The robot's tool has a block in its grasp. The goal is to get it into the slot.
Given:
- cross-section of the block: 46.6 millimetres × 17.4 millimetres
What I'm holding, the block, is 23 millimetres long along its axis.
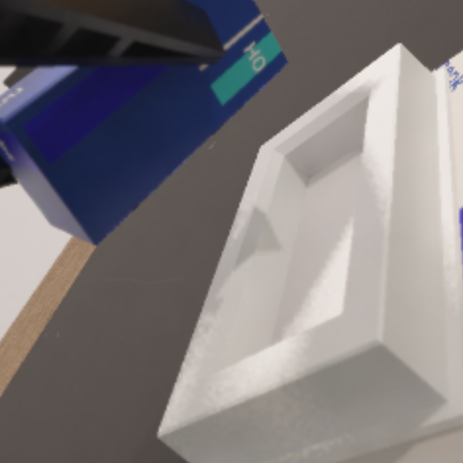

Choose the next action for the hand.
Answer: Swing the block's tail end 15° toward the bottom of the picture and 12° further from the camera, pivoting on its leading end. Twist it 30° anticlockwise, as seen from its tail end. Shift the block 0.006 m toward the top of the picture and 0.003 m nearer to the camera. Then push it straight in.
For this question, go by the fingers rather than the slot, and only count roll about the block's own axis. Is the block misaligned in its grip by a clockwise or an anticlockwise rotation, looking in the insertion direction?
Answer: Clockwise
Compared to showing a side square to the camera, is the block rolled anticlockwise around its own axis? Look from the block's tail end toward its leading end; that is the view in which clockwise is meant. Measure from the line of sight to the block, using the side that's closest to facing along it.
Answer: yes
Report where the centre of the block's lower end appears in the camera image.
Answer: (175, 142)
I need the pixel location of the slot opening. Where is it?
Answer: (297, 207)
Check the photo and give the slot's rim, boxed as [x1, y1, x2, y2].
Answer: [208, 87, 364, 366]
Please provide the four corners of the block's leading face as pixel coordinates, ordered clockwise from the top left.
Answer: (55, 226), (231, 69), (286, 65), (97, 245)
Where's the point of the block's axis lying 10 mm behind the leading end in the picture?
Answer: (145, 96)
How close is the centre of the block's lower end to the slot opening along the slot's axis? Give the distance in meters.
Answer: 0.023 m
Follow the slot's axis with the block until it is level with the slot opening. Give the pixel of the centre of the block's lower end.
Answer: (271, 227)
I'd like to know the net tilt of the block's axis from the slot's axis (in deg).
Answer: 19°
